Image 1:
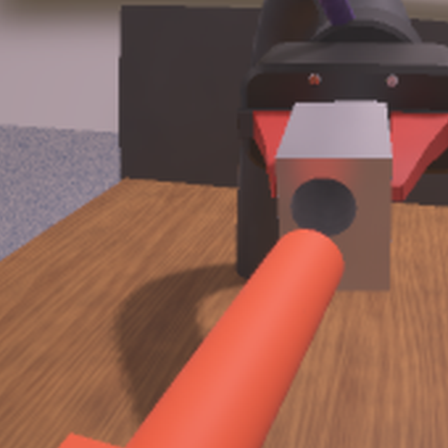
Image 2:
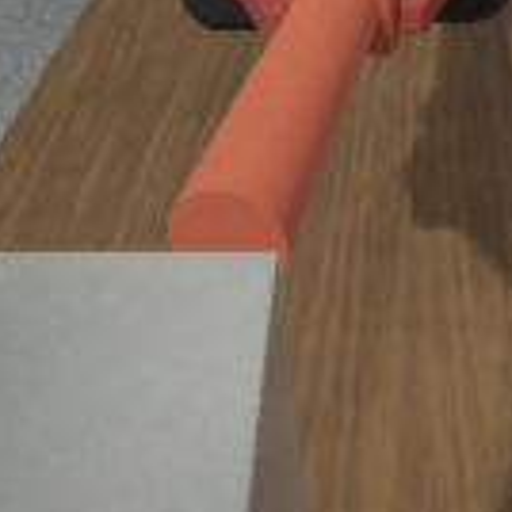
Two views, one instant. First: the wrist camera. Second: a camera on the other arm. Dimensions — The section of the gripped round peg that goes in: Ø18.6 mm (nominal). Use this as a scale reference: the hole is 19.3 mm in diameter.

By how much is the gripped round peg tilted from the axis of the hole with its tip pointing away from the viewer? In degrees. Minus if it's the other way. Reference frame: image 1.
3
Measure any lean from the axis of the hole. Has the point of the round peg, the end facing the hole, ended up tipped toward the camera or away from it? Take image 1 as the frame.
Away from it
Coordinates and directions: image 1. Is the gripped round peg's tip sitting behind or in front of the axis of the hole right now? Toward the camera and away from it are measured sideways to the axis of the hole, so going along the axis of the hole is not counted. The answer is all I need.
Behind
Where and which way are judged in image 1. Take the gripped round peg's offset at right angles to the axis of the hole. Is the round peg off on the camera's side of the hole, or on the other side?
the other side
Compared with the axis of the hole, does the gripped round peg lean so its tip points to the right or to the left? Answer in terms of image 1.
Right
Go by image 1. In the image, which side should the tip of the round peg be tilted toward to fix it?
Left
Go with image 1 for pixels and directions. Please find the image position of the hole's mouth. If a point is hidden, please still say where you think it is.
(323, 207)
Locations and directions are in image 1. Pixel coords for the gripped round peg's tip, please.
(307, 263)
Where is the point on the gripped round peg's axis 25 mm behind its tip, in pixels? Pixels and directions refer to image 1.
(277, 313)
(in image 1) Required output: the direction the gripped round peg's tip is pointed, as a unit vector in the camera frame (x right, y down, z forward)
[0.17, -0.32, 0.93]
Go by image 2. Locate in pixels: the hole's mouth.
(179, 358)
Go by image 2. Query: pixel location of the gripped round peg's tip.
(227, 241)
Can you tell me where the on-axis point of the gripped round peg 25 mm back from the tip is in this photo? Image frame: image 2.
(269, 150)
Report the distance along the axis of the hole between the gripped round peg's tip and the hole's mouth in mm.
28.2 mm
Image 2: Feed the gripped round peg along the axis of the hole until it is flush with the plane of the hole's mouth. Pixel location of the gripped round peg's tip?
(200, 370)
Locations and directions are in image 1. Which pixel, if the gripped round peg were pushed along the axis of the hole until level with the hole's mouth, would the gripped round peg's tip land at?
(315, 213)
